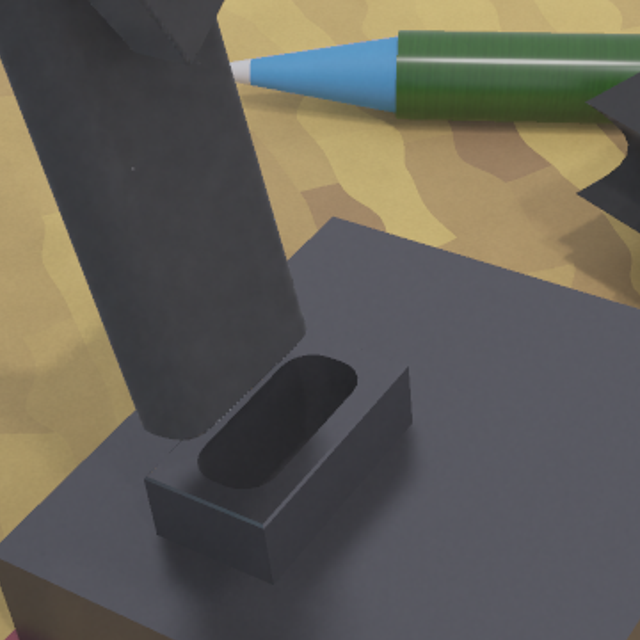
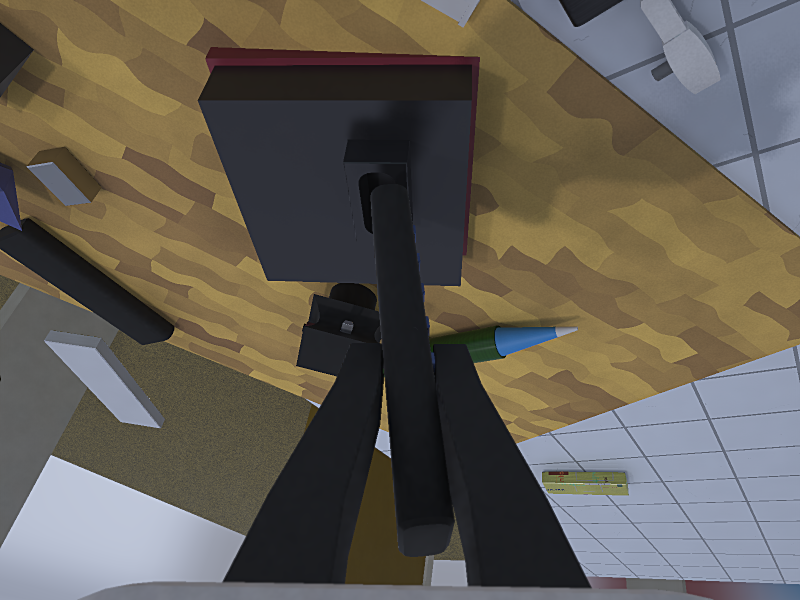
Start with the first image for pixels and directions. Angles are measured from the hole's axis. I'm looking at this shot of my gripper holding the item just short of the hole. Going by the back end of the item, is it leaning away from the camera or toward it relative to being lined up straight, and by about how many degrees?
Away from the camera, 6°
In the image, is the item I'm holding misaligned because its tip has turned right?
Yes
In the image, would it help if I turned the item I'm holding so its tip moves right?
No
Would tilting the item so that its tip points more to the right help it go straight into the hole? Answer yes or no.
no
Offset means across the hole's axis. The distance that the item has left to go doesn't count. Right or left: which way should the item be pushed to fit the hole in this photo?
It should be pushed to the right.
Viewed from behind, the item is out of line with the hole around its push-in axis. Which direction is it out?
Clockwise
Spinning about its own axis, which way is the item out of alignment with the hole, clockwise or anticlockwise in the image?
It's out clockwise.
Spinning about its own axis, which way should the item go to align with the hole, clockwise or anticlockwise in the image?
It should go anticlockwise.
